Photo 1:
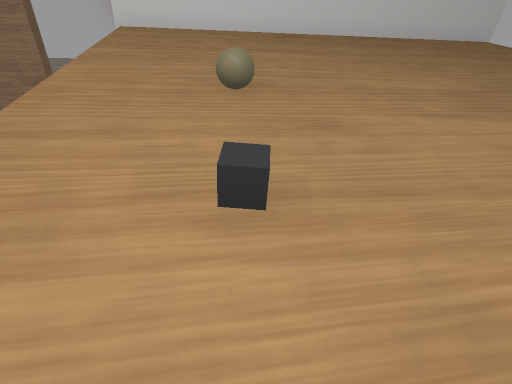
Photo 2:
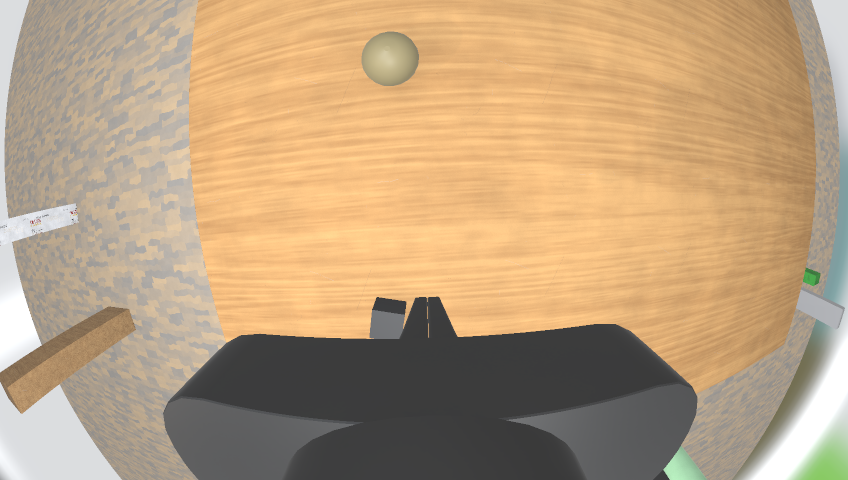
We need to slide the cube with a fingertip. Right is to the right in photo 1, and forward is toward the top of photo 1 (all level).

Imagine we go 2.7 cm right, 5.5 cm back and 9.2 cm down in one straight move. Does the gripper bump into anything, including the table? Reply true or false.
false
